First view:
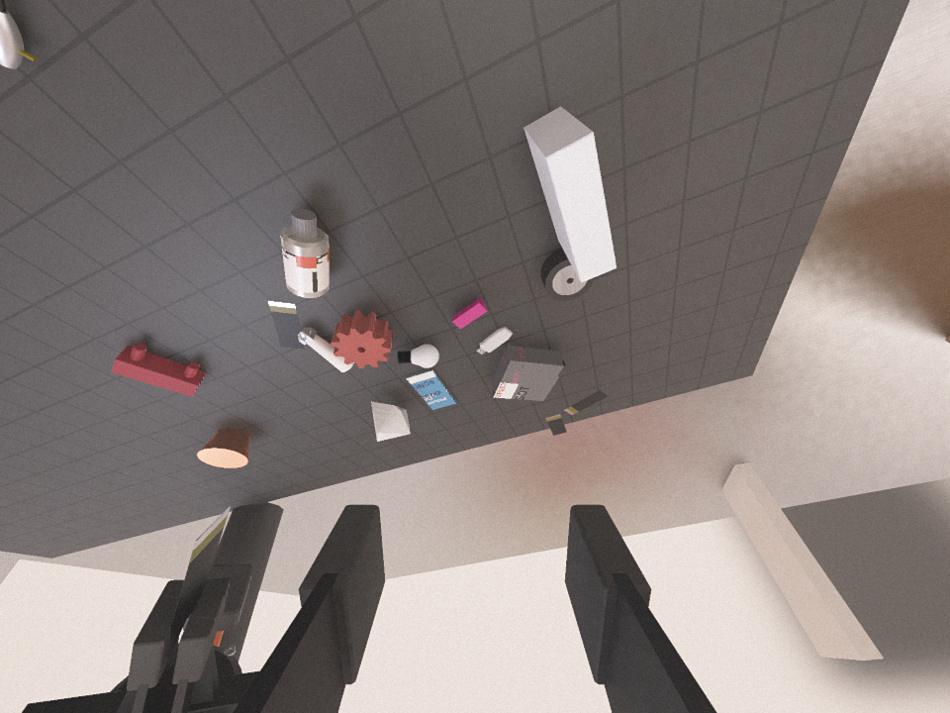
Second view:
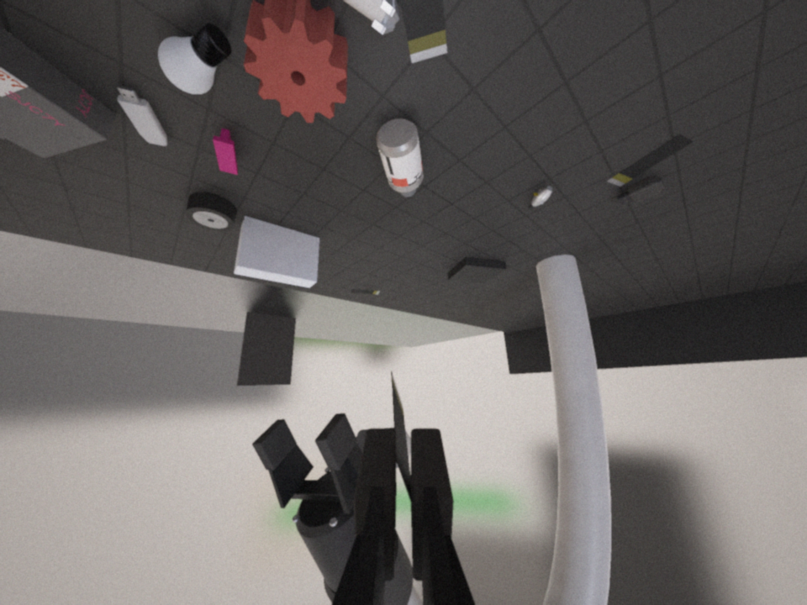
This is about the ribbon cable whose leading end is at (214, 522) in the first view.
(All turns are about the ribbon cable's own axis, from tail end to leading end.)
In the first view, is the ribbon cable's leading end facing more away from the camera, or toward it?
Toward
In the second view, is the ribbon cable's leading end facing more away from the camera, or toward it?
Away
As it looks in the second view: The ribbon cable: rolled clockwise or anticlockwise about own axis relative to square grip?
Anticlockwise
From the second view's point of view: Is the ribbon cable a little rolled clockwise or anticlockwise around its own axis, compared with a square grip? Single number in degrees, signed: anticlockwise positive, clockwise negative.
16
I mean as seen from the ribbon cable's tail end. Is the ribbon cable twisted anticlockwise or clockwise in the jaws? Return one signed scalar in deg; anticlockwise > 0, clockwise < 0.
16
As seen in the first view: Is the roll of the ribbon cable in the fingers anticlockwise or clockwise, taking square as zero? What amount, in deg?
16° clockwise
